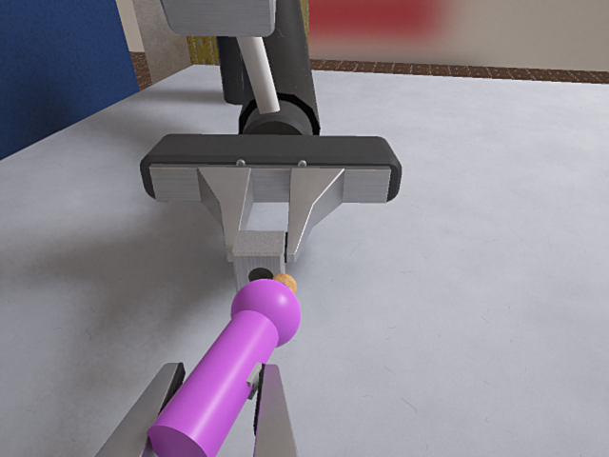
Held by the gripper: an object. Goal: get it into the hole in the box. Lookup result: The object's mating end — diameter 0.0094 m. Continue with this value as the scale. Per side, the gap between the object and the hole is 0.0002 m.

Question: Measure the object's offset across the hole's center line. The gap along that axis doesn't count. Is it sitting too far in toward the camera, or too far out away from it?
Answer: Too far in toward the camera

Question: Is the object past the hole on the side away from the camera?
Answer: No

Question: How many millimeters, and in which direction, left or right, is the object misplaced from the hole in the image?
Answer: 9 mm, right

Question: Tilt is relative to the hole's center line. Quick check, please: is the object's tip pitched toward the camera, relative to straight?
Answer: No

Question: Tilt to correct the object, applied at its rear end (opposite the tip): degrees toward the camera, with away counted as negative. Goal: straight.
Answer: -2.1°

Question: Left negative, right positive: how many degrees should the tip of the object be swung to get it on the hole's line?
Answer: -19.5°
